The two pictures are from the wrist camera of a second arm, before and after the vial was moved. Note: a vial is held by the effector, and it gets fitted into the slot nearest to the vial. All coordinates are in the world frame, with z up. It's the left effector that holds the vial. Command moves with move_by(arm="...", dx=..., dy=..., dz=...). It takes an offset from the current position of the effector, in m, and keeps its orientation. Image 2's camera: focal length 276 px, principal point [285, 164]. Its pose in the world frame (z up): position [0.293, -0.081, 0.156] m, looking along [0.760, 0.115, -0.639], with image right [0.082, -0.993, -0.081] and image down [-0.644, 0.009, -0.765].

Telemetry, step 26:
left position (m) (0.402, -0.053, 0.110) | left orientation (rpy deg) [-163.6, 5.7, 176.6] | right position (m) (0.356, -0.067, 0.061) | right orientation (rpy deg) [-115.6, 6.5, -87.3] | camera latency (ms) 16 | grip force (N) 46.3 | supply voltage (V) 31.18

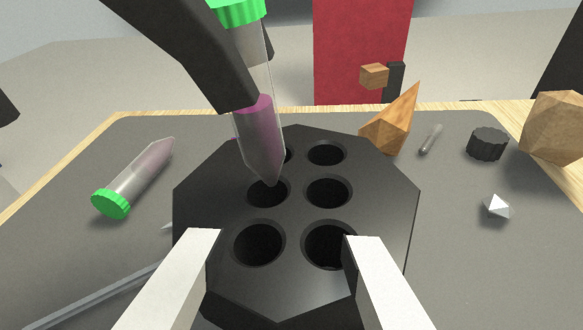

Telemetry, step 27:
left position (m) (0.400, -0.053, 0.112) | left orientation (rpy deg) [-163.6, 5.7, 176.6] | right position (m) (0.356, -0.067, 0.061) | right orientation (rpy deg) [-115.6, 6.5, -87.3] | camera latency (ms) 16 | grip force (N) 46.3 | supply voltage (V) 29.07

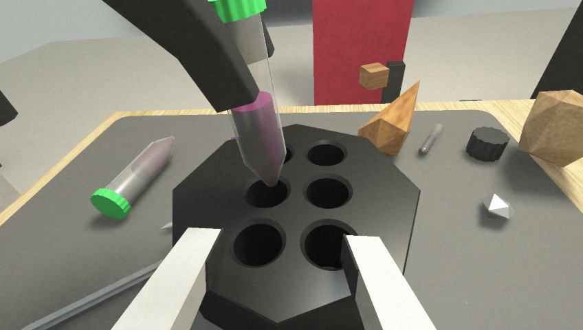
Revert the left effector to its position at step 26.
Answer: move_by(arm="left", dx=0.002, dy=0.000, dz=-0.002)
